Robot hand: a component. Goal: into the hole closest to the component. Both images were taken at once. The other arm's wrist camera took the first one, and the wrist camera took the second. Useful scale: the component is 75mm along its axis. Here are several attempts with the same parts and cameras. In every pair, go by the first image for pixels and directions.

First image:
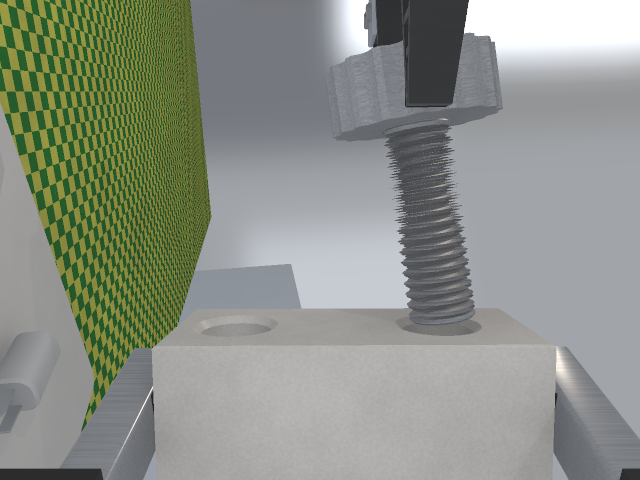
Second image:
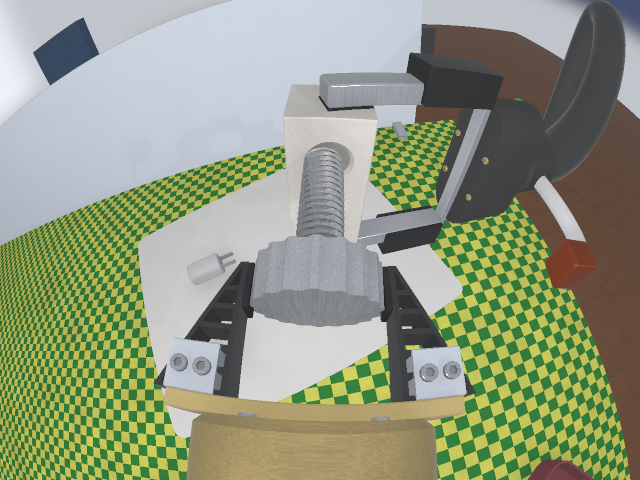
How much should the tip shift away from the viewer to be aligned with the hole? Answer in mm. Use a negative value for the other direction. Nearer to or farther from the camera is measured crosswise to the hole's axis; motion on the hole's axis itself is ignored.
-3.4
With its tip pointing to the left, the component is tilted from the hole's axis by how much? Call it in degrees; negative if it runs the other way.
-8
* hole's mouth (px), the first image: (437,324)
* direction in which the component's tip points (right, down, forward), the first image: [0.15, 0.99, 0.07]

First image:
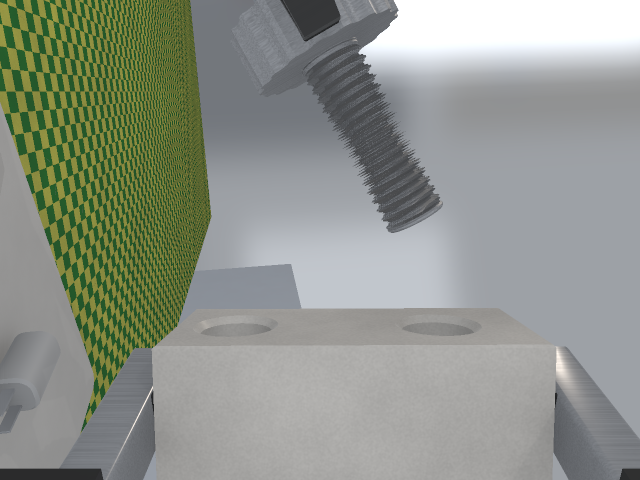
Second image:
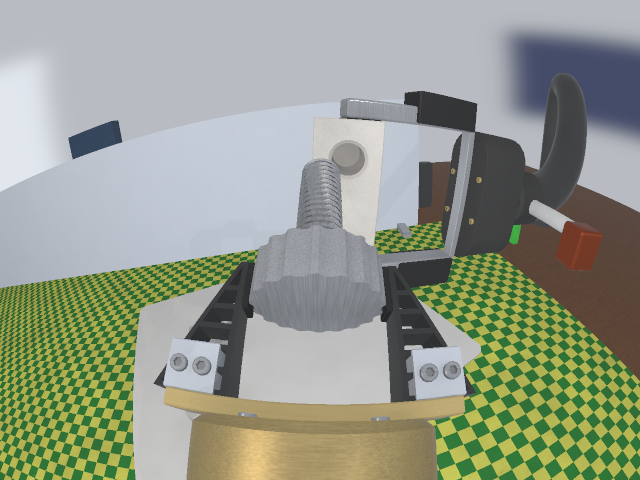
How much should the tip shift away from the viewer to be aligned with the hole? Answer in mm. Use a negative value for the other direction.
-14.2
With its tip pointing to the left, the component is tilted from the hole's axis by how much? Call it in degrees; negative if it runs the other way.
-28
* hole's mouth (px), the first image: (437,324)
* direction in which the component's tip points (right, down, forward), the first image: [0.49, 0.87, 0.11]

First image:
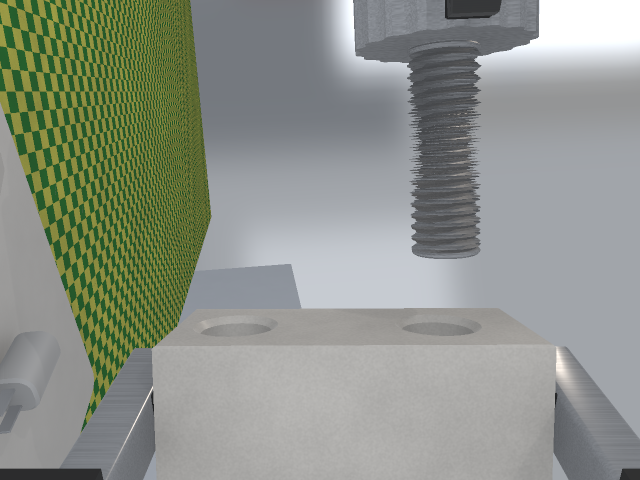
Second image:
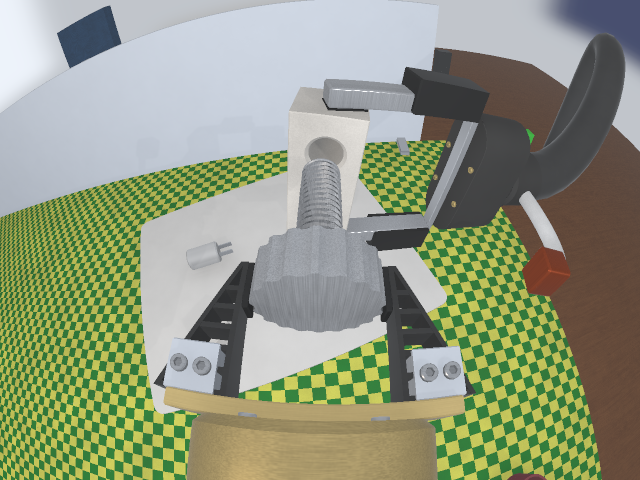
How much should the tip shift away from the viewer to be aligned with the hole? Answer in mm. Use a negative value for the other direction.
-1.3
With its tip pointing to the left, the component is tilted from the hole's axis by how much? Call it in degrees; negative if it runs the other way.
-1
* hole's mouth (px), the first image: (437,324)
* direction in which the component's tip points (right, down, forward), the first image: [0.05, 0.98, 0.17]

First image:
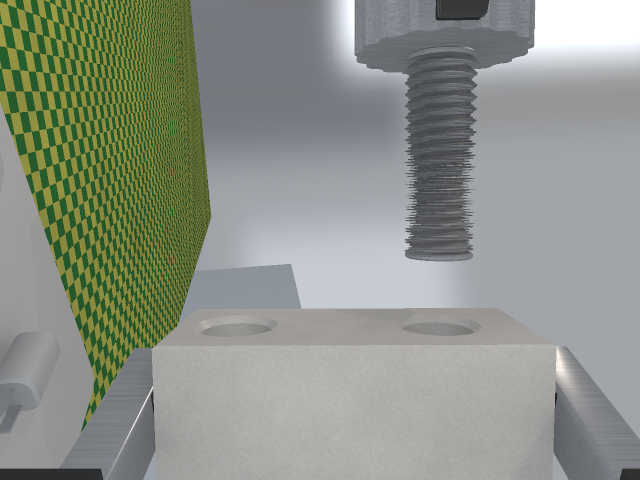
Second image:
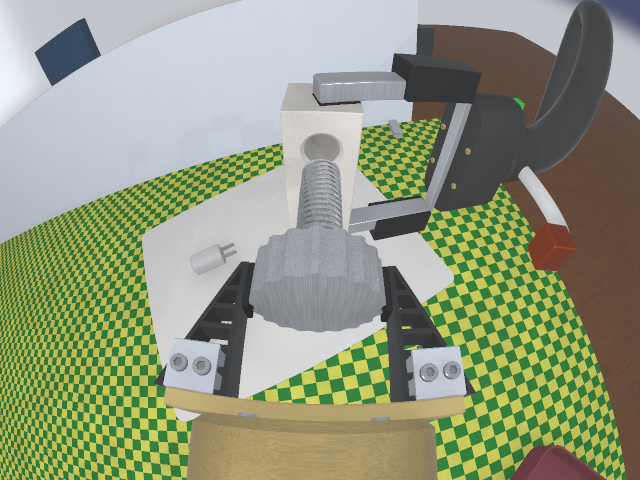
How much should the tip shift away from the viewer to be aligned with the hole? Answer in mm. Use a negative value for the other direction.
0.0
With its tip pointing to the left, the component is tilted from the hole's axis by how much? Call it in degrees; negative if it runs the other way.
0
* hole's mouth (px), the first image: (437,324)
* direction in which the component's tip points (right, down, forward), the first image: [0.01, 1.00, 0.09]
